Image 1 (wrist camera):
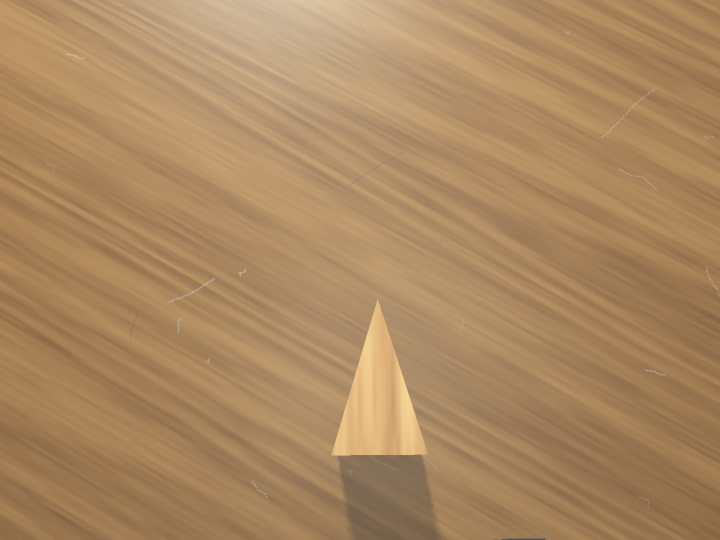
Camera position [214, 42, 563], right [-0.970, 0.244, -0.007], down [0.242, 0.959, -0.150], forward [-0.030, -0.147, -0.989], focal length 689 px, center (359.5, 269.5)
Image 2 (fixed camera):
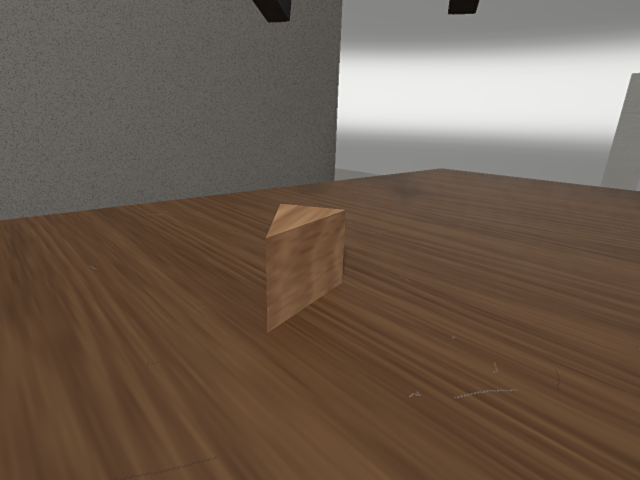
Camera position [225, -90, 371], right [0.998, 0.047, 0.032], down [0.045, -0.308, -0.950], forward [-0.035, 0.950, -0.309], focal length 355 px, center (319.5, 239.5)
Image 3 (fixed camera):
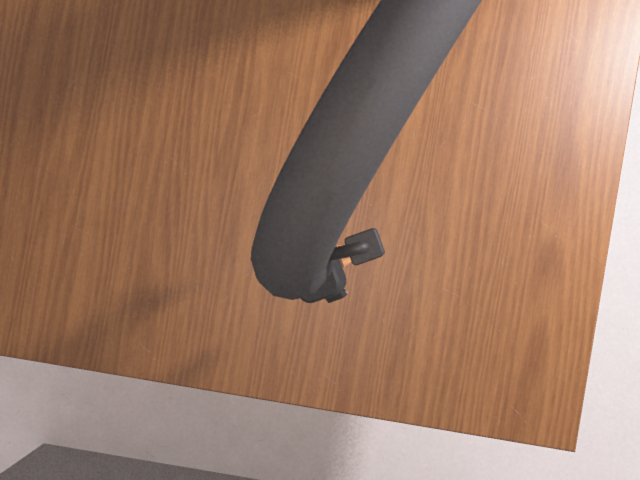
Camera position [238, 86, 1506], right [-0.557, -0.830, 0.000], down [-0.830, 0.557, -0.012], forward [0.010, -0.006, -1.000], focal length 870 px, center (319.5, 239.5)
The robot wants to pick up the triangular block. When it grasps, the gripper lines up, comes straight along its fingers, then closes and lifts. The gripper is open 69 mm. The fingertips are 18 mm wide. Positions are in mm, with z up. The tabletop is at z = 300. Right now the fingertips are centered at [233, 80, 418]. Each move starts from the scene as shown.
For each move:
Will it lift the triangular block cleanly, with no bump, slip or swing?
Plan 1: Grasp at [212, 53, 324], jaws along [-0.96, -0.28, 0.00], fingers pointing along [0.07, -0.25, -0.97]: Yes.
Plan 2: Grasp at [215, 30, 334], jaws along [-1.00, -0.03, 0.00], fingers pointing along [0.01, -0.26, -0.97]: Yes.
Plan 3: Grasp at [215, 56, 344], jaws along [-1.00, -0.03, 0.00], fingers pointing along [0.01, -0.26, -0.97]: No.
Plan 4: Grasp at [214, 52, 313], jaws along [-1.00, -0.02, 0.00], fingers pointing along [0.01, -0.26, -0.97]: Yes.
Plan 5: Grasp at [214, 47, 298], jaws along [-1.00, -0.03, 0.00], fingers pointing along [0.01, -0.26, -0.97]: No.
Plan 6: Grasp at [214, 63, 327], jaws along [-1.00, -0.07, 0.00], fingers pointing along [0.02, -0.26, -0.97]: Yes.
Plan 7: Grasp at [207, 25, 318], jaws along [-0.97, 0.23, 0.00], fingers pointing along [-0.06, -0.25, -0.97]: Yes.
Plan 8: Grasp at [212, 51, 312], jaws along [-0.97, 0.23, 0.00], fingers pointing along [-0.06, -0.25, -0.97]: Yes.
